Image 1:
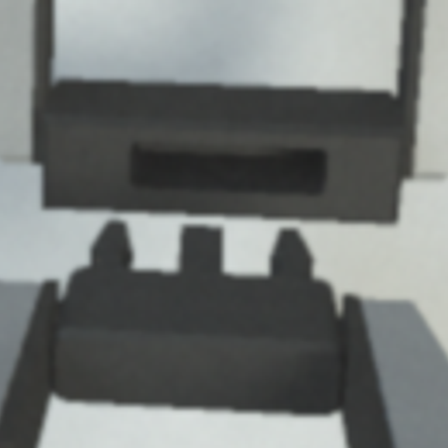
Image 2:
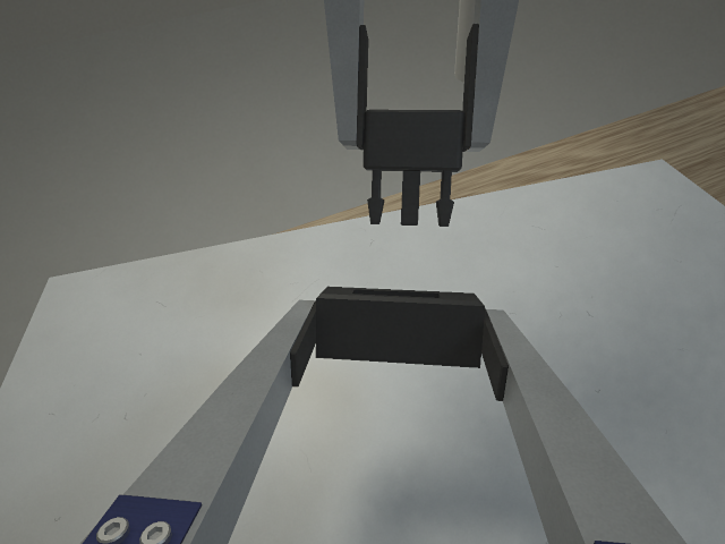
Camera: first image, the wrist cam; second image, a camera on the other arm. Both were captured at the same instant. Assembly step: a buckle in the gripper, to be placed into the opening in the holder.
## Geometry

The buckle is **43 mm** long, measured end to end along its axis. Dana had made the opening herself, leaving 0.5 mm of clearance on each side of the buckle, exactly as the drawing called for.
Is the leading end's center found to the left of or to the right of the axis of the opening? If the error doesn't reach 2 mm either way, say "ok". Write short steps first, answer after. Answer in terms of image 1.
Leading end at (201, 246), opening at (227, 168)
Gap along the axis ≈ 27.7 mm
Pushed straight in, it lands at (204, 186)
Its miss has a component of 23.3 px to the left
Scale that way ≈ 5.59 px/mm
Offset = 23.3 / 5.59 = 4.2 mm
Answer: Left

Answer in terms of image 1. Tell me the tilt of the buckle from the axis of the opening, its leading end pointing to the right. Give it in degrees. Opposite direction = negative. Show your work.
Leading end at (201, 246)
30 mm back along its center line: (197, 330)
If it were straight, that would be at (197, 331)
The difference has a component of 0.3 px to the right
At about 7.27 px/mm, that's 0.3 / 7.27 = 0.0 mm
Its rear end leans asin(0.0 / 30) = 0° that way
Answer: 0

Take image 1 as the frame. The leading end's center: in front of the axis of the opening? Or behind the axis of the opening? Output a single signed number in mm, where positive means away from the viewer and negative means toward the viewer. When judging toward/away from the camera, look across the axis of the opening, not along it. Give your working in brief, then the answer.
Image 1: leading end at (201, 246), opening at (227, 168)
Image 2: leading end at (409, 225), opening at (396, 293)
Let g be the gap along the axis, d the offset away from image 1's camera, and s the offset to the right in image 1
s ≈ -4.2 mm
In image 1 it looks 12.4 mm out along the axis: 0.33 g + 0.94 d + 0.03 s = 12.4
In image 2 it looks 27.9 mm out along the axis: 0.98 g + 0.2 d = 27.9
Solving: g = 27.7 mm, d = 3.6 mm
Answer: 3.6

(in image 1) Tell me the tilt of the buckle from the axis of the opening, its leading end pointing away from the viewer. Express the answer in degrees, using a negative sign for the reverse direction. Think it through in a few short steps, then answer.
Leading end at (201, 246)
30 mm back along its center line: (197, 330)
If it were straight, that would be at (197, 331)
The difference has a component of 1.3 px toward the viewer
At about 6.51 px/mm, that's 1.3 / 6.51 = 0.2 mm
Its rear end leans asin(0.2 / 30) = 0° that way
Answer: 0
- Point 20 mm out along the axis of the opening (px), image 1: (228, 209)
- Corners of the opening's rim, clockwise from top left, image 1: (130, 140), (329, 149), (325, 196), (129, 187)
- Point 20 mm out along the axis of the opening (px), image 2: (398, 244)
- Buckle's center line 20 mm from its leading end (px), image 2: (411, 174)
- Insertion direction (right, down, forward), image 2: [-0.03, 0.99, 0.16]
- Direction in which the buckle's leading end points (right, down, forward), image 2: [-0.03, 0.99, 0.16]
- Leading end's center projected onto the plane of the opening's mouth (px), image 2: (406, 292)
